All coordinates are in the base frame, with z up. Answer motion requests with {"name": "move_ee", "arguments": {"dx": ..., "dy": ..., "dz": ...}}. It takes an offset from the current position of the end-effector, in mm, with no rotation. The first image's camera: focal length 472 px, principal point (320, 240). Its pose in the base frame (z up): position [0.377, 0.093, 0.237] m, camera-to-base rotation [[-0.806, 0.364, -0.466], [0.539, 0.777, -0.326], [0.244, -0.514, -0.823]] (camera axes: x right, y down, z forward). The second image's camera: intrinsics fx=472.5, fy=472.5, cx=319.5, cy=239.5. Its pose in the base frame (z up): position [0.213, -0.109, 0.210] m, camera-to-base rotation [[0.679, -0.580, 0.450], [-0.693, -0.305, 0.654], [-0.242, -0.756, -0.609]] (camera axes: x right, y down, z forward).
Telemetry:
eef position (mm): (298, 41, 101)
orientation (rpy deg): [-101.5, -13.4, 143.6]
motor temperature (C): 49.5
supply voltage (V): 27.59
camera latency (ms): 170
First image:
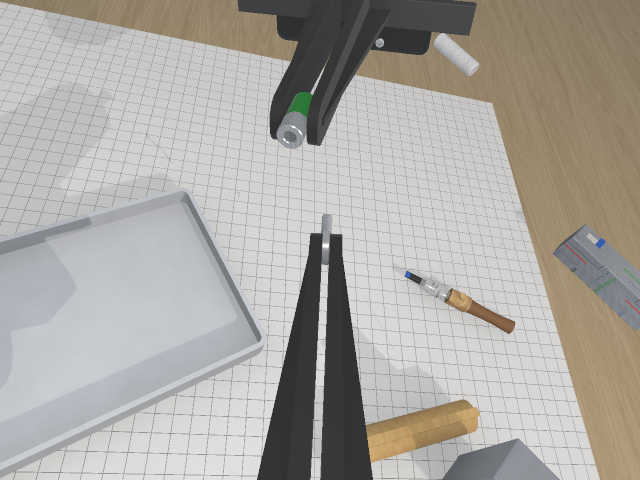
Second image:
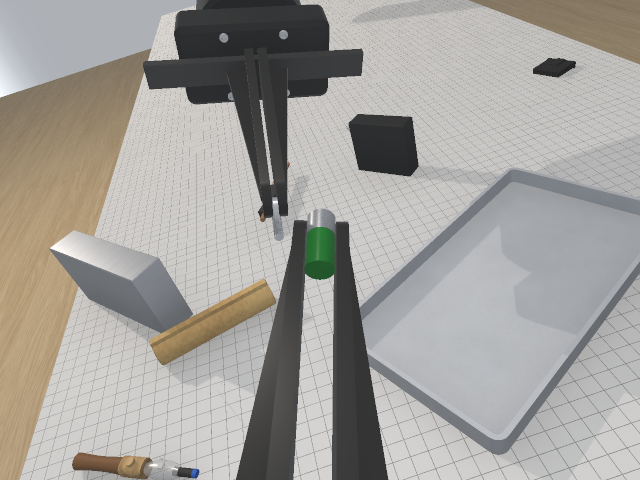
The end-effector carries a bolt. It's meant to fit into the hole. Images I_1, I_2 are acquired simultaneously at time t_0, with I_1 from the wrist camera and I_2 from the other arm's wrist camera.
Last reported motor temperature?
49.5 C
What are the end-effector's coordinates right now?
(298, 41, 101)
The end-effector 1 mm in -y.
{"name": "move_ee", "arguments": {"dx": 0, "dy": -1, "dz": 0}}
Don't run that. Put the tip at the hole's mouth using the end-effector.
{"name": "move_ee", "arguments": {"dx": 4, "dy": -27, "dz": 17}}
